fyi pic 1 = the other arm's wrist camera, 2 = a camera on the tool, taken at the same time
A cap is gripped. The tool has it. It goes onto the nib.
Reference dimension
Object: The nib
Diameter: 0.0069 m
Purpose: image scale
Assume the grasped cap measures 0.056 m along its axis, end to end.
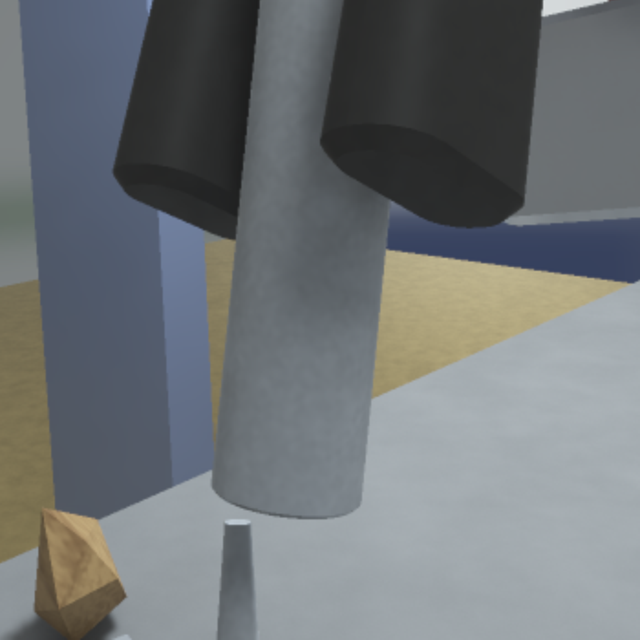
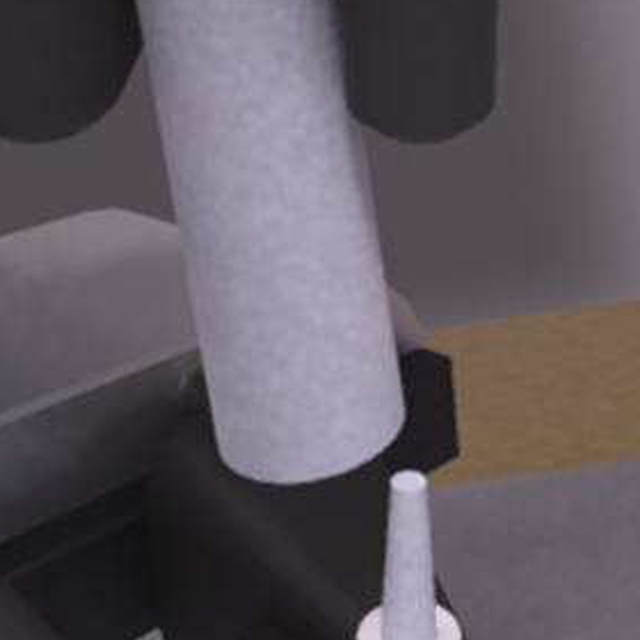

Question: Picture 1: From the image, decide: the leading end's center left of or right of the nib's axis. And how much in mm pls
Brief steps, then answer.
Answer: Leading end at (285, 495), nib at (237, 522)
Gap along the axis ≈ 2.9 mm
Pushed straight on, it lands at (285, 536)
Its miss has a component of 47.9 px right
Scale that way ≈ 13.33 px/mm
Offset = 47.9 / 13.33 = 3.6 mm
Final answer: 3.6 mm right
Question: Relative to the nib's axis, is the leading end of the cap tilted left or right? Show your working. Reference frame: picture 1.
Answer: Leading end at (285, 495)
30 mm back along its center line: (325, 88)
If it were straight, that would be at (283, 93)
The difference has a component of 41.1 px right
At about 13.3 px/mm, that's 41.1 / 13.3 = 3.1 mm
Its back end leans asin(3.1 / 30) = 6° that way, so its leading end points left
Final answer: Left
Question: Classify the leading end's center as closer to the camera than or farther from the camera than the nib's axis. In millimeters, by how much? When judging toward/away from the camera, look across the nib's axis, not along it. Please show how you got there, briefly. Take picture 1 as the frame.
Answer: Picture 1: leading end at (285, 495), nib at (237, 522)
Picture 2: leading end at (313, 430), nib at (408, 481)
Let g be the gap along the axis, d the offset away from picture 1's camera, and s the offset to the right in picture 1
s ≈ 3.6 mm
In picture 1 it looks 1.8 mm out along the axis: 0.98 g + 0.22 d - 0.01 s = 1.8
In picture 2 it looks -5.6 mm across the axis (right is positive): 0.67 d - 0.74 s = -5.6
Solving: g = 2.9 mm, d = -4.4 mm
Final answer: 4.4 mm closer
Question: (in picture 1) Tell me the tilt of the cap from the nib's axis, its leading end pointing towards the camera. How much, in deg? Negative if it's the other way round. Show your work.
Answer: If it were straight, the cap would be seen about 79° from end-on
It's seen about 74° from end-on
Its back end leans 79 - 74 = 5° closer to the camera, so its leading end points farther from the camera
Final answer: -5
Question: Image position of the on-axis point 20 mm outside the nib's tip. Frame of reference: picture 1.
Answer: (237, 263)
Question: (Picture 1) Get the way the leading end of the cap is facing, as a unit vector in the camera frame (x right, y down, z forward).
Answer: [-0.10, 0.99, -0.03]
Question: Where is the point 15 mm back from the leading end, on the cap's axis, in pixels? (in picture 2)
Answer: (272, 190)
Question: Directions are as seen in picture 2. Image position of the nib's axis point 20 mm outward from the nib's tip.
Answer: (407, 155)
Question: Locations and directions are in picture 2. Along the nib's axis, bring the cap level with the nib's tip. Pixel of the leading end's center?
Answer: (314, 474)
